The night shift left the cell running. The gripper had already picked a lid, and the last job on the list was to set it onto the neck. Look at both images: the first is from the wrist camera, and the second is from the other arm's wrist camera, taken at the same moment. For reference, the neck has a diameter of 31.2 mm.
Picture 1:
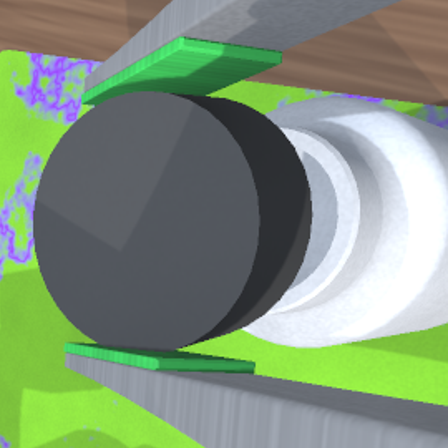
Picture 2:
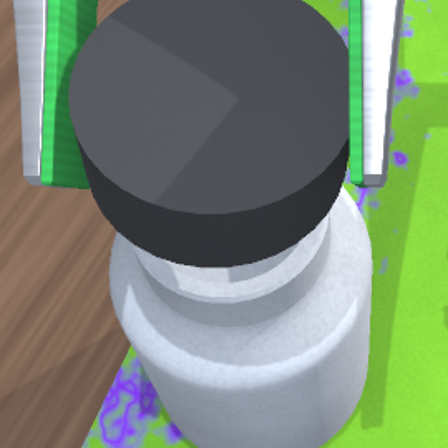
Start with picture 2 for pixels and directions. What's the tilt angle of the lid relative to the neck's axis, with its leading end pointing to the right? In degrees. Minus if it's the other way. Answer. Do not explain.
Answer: -5

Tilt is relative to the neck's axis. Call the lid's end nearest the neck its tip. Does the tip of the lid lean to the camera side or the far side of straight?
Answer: It leans to the far side, by 2°.

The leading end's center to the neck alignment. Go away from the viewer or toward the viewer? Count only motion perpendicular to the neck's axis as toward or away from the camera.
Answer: Away

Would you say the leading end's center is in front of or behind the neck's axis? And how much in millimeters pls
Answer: In front, 1.2 mm

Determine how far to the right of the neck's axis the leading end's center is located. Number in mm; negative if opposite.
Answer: 0.3

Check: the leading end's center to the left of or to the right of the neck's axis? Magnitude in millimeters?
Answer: Right, 0.3 mm
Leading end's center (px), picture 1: (189, 221)
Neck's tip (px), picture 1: (254, 221)
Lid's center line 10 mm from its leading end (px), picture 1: (151, 225)
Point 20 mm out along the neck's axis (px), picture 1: (190, 216)
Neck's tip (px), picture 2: (227, 205)
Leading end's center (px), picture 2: (217, 147)
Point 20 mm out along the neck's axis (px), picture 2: (212, 134)
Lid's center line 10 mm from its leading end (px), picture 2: (215, 106)
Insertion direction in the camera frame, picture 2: [0.06, 0.58, 0.81]
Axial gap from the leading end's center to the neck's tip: 18.4 mm
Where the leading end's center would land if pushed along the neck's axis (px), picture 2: (231, 211)
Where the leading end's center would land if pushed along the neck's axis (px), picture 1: (248, 225)

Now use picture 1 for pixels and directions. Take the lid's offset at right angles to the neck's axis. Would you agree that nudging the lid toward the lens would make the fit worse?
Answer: No

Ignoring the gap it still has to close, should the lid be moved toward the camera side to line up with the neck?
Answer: Yes
